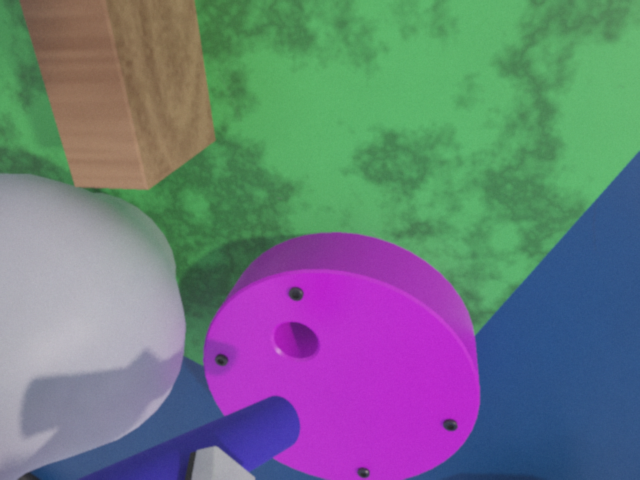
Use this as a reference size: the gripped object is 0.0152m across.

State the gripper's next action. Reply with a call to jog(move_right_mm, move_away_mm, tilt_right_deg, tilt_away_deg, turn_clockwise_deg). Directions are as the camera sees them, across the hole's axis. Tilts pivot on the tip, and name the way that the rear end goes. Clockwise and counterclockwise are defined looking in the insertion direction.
jog(-4.1, -5.2, 28, 18, 0)
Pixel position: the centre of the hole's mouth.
(295, 342)
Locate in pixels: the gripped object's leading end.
(278, 422)
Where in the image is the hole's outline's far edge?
(289, 358)
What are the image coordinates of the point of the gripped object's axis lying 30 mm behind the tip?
(203, 460)
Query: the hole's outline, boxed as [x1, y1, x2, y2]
[273, 323, 317, 360]
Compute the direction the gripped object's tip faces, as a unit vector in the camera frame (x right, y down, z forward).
[0.53, 0.00, 0.85]
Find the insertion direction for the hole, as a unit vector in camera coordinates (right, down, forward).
[0.21, -0.46, 0.86]
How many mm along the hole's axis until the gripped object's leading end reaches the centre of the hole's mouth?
28.2 mm
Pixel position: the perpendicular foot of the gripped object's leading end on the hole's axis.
(269, 405)
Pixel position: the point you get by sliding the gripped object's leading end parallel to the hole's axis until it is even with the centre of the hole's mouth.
(302, 357)
